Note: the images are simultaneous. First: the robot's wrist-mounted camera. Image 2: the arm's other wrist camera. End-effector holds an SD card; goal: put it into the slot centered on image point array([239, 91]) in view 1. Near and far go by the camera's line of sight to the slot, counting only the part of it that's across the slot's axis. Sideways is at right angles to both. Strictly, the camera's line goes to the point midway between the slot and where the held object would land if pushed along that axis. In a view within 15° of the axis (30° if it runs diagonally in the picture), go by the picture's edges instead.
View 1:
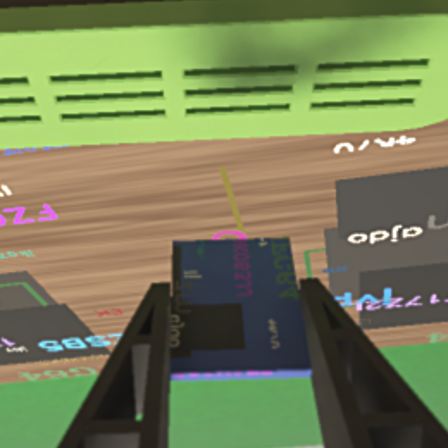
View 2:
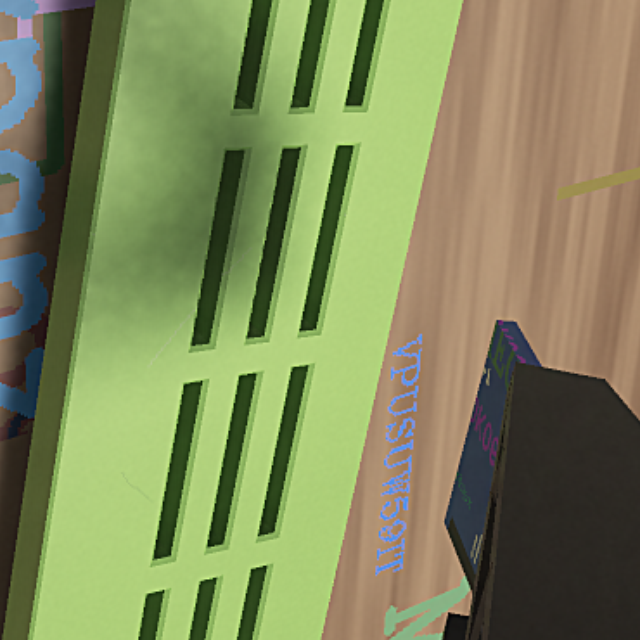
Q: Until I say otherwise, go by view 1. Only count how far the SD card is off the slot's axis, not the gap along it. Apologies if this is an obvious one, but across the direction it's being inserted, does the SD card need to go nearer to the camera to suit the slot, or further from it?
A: nearer
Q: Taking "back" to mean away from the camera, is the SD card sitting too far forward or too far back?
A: too far back
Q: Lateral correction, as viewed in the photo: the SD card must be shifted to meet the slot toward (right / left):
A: Right
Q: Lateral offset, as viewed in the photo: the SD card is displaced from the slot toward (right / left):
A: Left
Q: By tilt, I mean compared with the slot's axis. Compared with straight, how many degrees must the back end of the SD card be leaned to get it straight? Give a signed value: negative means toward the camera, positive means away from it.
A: +21.6°
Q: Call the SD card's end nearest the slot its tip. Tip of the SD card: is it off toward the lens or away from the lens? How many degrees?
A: Away from the lens, 21.6°
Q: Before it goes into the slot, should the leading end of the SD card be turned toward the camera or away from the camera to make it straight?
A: toward
